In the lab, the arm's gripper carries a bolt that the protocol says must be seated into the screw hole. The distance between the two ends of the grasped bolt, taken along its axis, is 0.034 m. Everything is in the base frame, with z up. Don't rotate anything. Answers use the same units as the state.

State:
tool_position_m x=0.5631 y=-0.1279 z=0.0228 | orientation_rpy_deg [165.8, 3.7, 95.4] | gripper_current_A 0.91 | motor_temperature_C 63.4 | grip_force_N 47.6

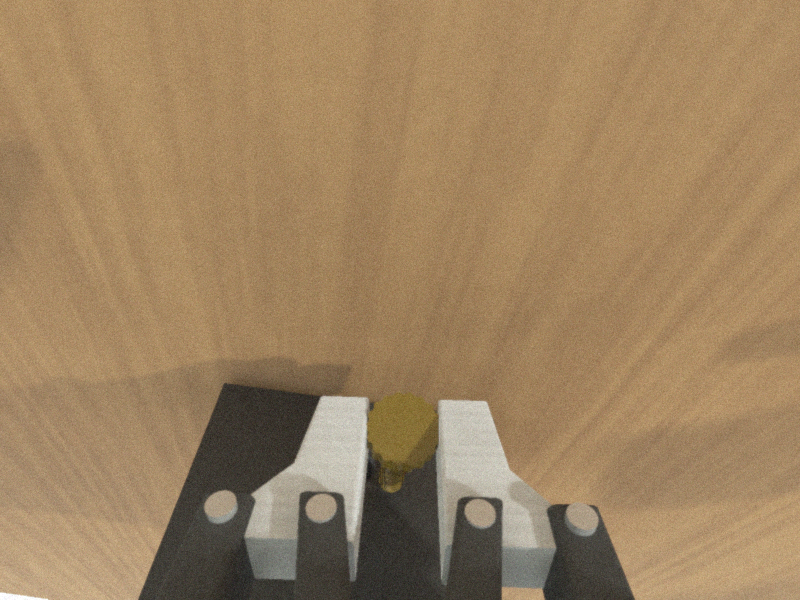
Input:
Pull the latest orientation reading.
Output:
[165.8, 3.7, 95.4]

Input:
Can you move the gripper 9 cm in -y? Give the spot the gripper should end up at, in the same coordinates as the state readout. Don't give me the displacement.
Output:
x=0.5631 y=-0.2179 z=0.0228
